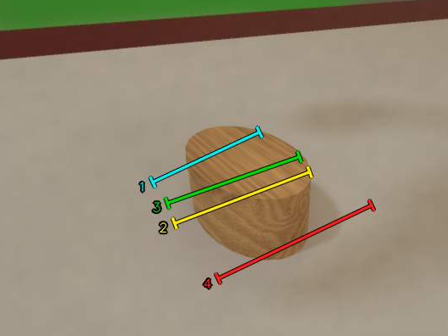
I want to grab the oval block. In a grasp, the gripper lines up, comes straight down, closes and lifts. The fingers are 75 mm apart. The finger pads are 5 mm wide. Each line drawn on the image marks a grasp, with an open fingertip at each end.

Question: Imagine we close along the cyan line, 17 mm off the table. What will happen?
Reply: A finger catches its edge, and pushes it aside.
